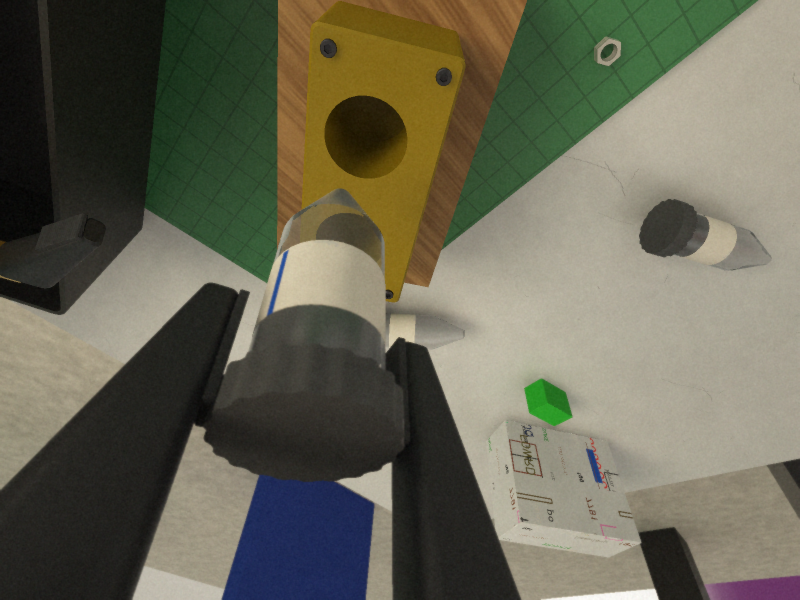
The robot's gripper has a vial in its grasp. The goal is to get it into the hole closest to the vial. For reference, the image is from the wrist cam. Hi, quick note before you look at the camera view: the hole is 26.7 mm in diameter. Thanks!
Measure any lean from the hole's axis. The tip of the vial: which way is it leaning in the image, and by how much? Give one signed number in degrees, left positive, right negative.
5°
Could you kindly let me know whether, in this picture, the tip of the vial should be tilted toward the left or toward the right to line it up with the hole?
The tip should be tilted toward the right.
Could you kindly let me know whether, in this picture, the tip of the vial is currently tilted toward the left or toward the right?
The tip is tilted toward the left.
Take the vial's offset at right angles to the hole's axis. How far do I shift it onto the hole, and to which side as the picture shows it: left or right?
2.2 mm to the right
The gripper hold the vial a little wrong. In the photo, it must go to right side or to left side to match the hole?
Right side
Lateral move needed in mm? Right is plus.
2.2 mm
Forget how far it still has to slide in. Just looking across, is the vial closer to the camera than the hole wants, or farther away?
farther away
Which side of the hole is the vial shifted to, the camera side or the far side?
The far side, 6.1 mm.
